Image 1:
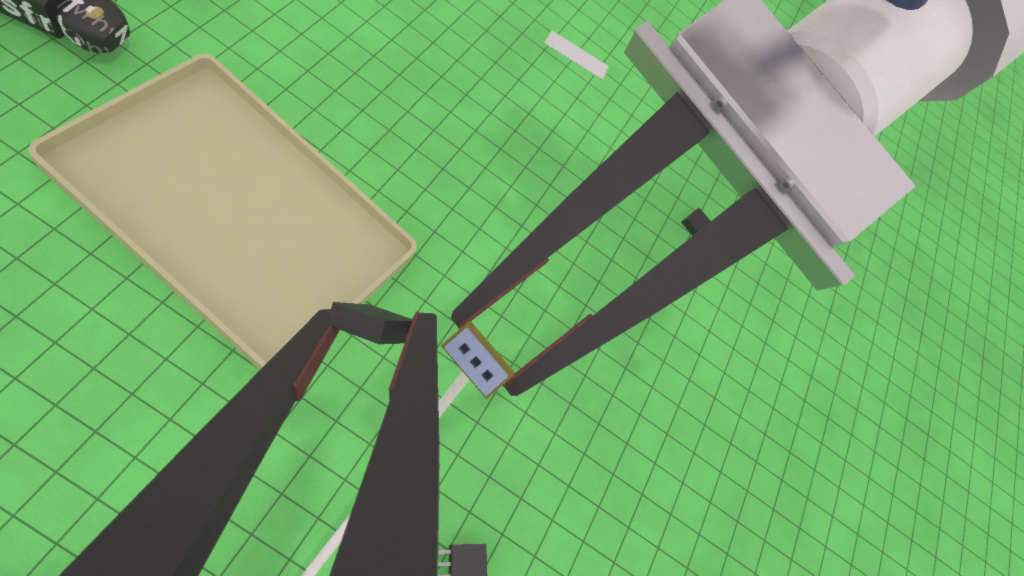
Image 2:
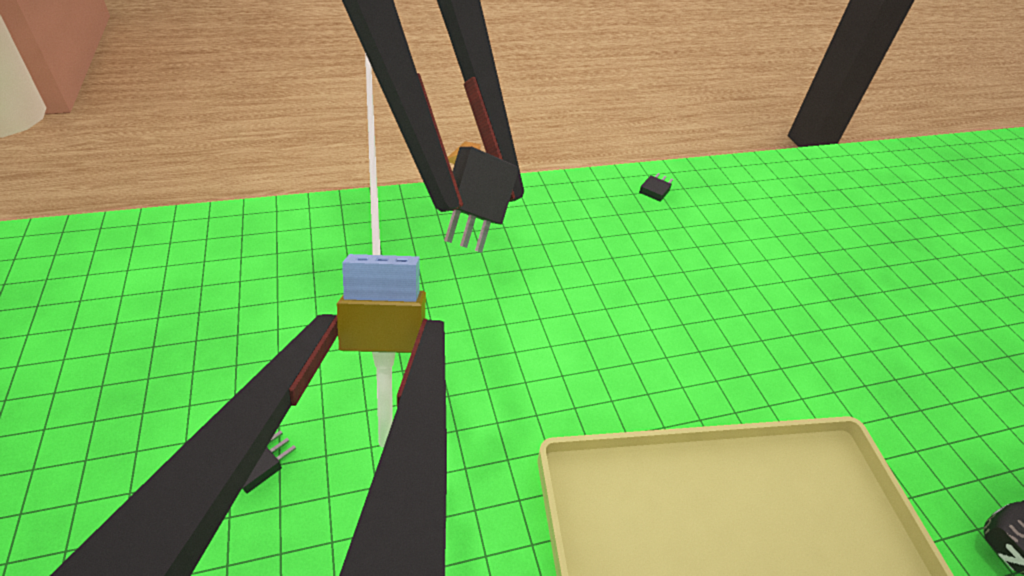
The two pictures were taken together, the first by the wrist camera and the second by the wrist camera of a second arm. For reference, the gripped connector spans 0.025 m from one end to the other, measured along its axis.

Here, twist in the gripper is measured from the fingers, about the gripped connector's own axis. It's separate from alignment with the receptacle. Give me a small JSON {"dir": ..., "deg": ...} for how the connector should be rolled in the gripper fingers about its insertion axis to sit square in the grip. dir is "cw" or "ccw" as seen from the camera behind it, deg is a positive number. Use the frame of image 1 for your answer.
{"dir": "ccw", "deg": 15}

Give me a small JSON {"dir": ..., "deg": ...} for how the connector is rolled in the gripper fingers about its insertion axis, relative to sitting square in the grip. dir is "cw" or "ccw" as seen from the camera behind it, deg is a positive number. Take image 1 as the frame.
{"dir": "cw", "deg": 15}

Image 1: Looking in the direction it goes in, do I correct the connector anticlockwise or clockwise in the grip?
anticlockwise

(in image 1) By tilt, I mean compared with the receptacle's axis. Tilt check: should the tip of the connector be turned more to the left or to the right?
left

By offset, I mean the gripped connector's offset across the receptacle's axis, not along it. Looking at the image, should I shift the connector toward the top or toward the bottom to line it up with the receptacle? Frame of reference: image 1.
Shift it toward the bottom of the image.

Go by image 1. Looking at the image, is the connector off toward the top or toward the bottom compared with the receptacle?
It's off toward the top of the image.

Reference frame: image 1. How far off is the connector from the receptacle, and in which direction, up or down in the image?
11.0 mm up

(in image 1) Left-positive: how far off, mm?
19.0 mm

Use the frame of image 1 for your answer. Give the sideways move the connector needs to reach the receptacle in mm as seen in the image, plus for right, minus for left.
+19.0 mm

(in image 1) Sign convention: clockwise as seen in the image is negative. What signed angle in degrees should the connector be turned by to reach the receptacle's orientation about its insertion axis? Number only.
-32

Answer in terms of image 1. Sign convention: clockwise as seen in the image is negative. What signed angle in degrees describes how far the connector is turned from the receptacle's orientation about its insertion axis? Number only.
32
